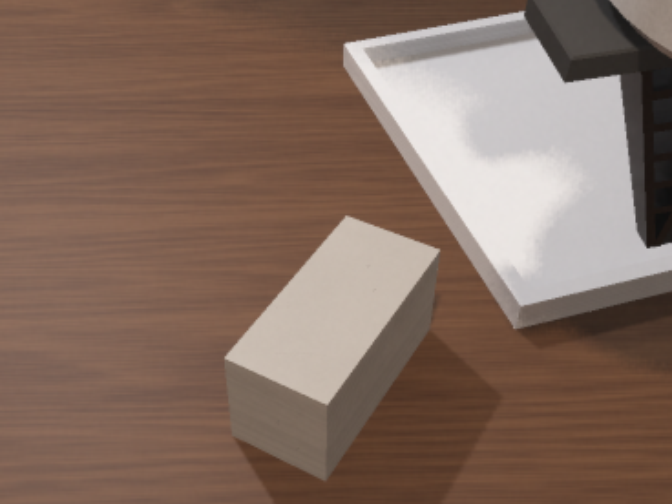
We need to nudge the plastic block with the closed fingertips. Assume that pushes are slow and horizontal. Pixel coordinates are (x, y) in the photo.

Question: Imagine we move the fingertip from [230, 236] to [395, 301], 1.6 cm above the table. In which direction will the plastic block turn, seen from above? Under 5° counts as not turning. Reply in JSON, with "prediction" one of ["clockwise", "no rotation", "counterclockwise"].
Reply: {"prediction": "clockwise"}
